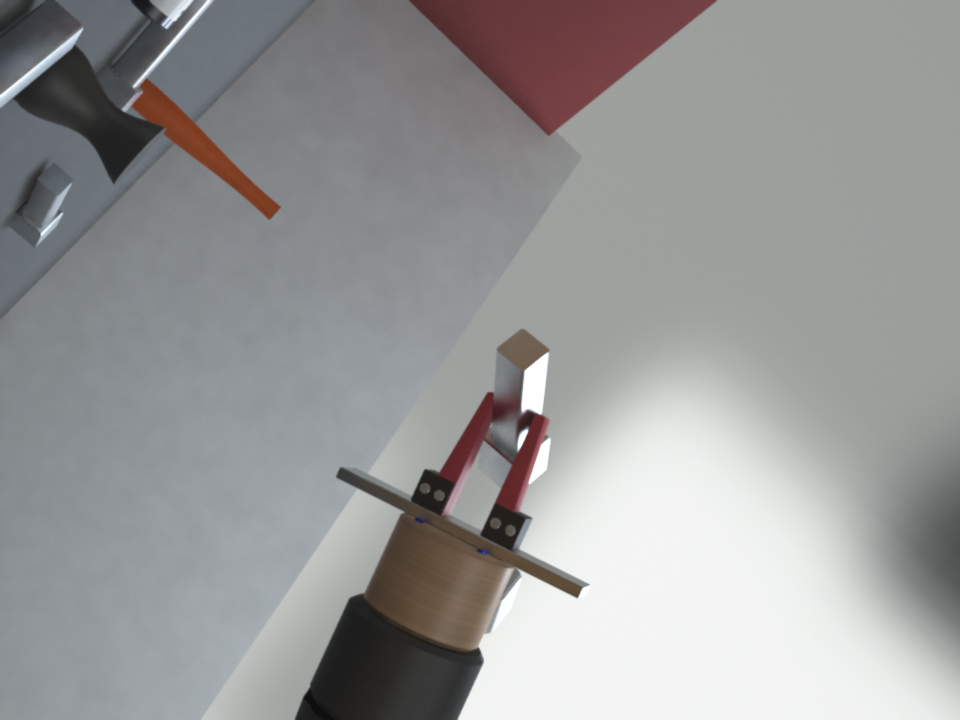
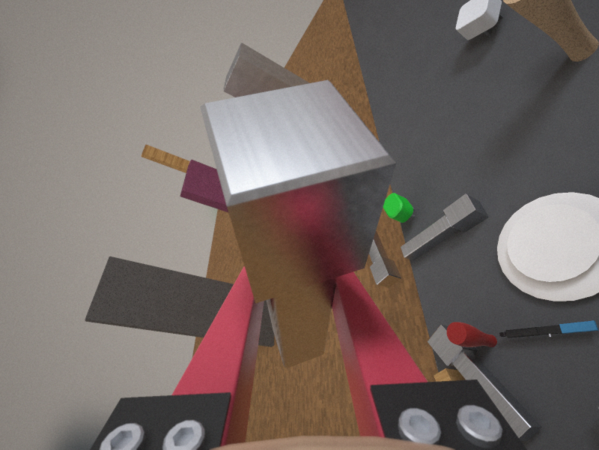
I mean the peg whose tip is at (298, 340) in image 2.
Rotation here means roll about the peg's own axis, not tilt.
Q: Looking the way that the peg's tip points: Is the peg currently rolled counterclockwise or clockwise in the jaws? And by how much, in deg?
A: 17° counterclockwise
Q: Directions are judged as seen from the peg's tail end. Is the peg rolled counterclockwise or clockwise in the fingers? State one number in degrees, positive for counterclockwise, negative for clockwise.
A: 17
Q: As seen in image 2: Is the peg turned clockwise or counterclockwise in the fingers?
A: counterclockwise
